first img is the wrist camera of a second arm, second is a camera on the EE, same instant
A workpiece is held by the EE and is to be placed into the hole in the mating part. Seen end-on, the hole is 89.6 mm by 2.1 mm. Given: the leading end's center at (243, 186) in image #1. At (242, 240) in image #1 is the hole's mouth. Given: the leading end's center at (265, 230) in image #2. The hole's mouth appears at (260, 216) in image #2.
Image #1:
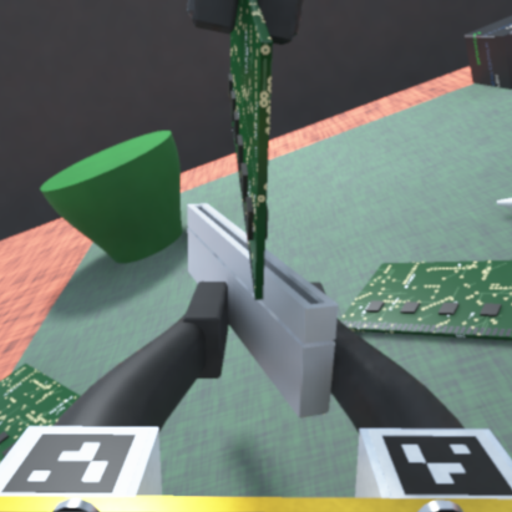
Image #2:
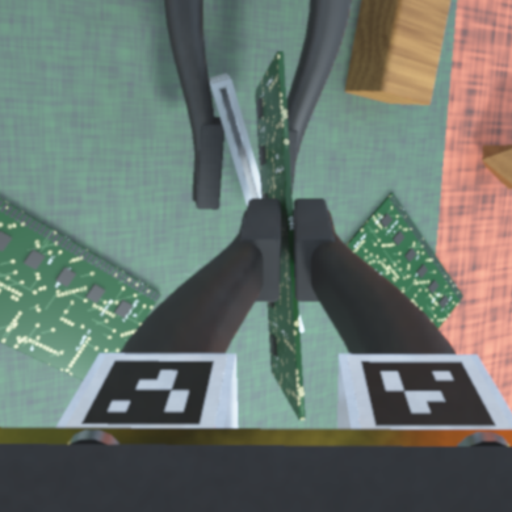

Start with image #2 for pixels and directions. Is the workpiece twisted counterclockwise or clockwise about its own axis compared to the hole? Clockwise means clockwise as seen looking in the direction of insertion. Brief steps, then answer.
Across its leading end, its midline runs from (257, 97) to (273, 364)
Matched to the hole, that would run from (225, 103) to (305, 356)
So it's rolled about 14° clockwise
Final answer: Clockwise

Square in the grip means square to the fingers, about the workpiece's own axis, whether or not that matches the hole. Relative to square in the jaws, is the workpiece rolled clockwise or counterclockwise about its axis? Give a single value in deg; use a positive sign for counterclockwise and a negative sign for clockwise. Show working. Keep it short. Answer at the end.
Across its leading end, its midline runs from (257, 97) to (273, 364)
Square in the fingers, that would run from (265, 97) to (265, 364)
So it's rolled about 3° counterclockwise
Final answer: 3

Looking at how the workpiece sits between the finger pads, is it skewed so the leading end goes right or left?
Left

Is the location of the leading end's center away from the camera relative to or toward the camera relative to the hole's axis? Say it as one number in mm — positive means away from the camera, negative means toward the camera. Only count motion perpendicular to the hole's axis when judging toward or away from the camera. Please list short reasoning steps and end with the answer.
Image #2: leading end at (265, 230), hole at (260, 216)
Image #1: leading end at (243, 186), hole at (242, 240)
Let g be the gap along the axis, d the offset away from image #2's camera, and s the offset to the right in image #2
s ≈ 0.0 mm
In image #2 it looks 4.5 mm out along the axis: 0.32 g + 0.95 d = 4.5
In image #1 it looks 13.4 mm out along the axis: 0.96 g + 0.25 d - 0.09 s = 13.4
Solving: g = 13.9 mm, d = 0.0 mm
Final answer: 0.0

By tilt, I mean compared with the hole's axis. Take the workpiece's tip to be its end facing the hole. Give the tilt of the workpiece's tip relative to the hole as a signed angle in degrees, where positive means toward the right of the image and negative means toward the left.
-7°

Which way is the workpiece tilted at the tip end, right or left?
Left

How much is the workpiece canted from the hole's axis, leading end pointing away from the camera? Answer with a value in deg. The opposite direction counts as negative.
17

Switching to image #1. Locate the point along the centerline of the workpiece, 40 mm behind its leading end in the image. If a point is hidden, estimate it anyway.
(244, 10)

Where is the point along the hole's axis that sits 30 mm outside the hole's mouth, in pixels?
(244, 119)

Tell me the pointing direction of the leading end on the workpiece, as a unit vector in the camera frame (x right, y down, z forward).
[-0.02, 0.77, 0.63]

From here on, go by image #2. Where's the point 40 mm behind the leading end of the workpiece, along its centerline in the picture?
(287, 233)

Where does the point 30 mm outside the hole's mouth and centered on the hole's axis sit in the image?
(271, 248)

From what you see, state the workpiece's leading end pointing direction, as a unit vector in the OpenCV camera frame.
[-0.16, 0.04, 0.99]

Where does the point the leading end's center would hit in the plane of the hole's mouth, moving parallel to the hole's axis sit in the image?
(260, 216)

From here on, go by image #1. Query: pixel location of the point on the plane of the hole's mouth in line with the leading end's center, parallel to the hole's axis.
(242, 240)

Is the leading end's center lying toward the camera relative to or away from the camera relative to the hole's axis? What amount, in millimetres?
0.0 mm
